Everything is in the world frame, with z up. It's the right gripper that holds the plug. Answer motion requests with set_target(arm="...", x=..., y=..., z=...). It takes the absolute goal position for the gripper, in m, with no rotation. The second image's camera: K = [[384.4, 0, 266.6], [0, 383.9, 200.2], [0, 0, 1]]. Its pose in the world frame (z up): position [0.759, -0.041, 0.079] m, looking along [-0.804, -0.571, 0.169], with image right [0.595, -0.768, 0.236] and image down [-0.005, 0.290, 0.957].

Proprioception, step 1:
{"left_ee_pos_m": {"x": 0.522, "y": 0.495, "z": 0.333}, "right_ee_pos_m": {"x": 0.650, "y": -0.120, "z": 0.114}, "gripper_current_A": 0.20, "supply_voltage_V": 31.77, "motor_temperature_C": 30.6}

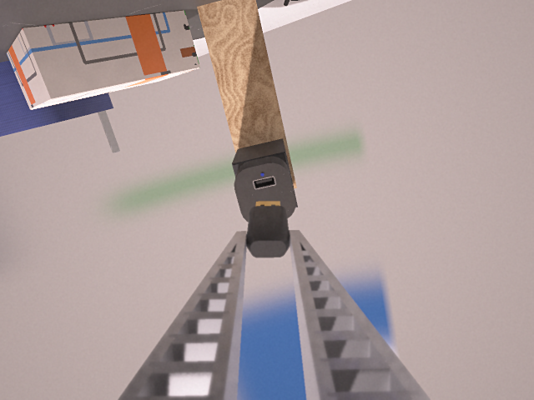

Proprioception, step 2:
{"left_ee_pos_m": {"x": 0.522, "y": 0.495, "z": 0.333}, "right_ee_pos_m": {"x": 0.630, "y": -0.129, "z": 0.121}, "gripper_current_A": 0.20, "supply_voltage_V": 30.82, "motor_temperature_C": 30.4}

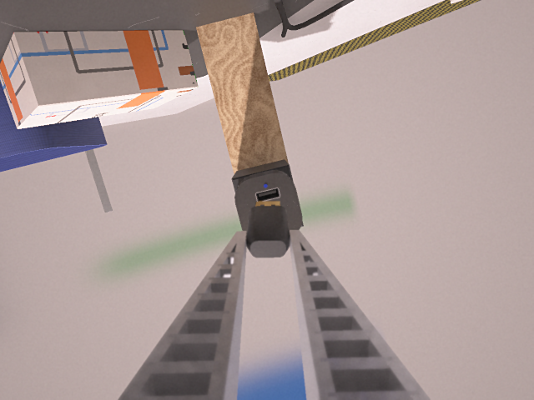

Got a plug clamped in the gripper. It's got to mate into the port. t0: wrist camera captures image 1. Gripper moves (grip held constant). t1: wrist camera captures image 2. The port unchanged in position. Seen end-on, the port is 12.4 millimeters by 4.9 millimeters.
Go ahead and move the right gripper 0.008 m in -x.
set_target(arm="right", x=0.622, y=-0.129, z=0.121)
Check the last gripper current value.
0.20 A
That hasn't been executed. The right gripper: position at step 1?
{"x": 0.650, "y": -0.120, "z": 0.114}
